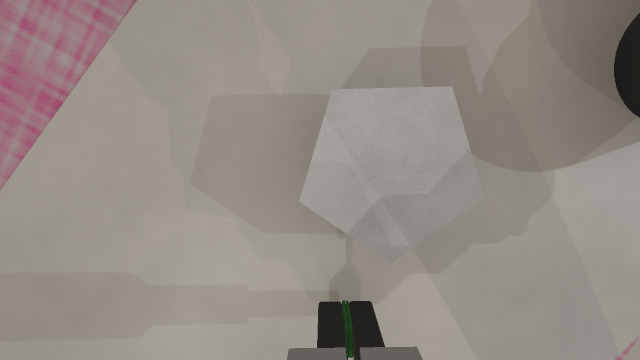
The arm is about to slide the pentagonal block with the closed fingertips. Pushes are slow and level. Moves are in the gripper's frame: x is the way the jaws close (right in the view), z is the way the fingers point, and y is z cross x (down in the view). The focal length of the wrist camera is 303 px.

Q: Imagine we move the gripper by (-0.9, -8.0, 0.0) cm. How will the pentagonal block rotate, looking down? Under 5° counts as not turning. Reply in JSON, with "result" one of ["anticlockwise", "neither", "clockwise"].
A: {"result": "clockwise"}

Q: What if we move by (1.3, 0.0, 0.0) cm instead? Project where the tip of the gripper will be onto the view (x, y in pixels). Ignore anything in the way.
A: (369, 313)

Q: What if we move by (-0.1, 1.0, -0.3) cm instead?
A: (343, 334)

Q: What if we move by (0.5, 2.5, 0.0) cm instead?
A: (354, 356)
